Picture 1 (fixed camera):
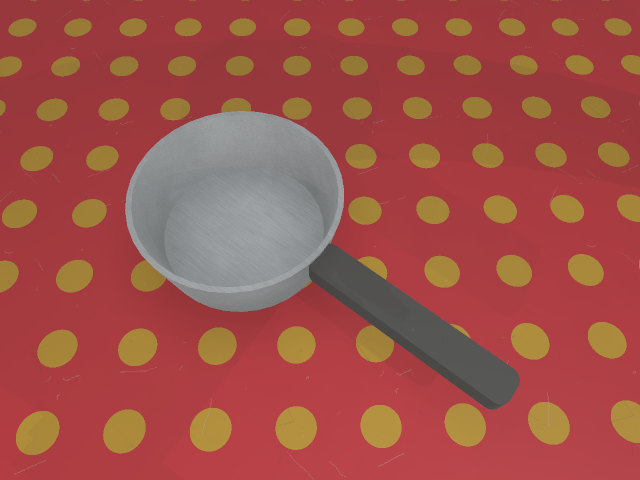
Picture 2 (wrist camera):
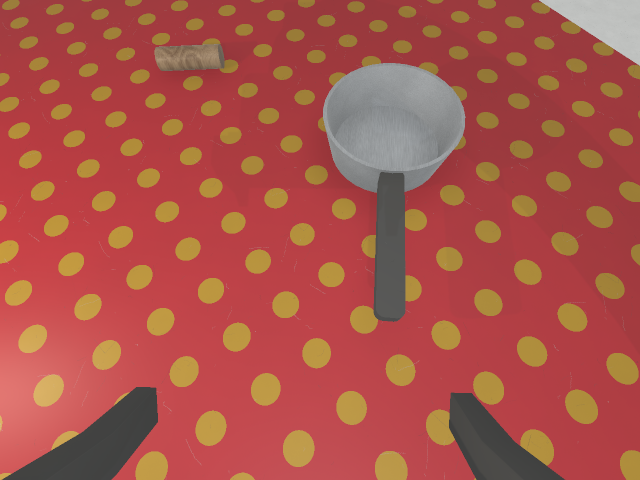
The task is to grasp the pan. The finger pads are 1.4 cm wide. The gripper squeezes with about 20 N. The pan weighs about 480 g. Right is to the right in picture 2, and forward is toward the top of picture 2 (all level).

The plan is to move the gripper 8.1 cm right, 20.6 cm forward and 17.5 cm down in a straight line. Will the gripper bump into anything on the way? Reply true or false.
true
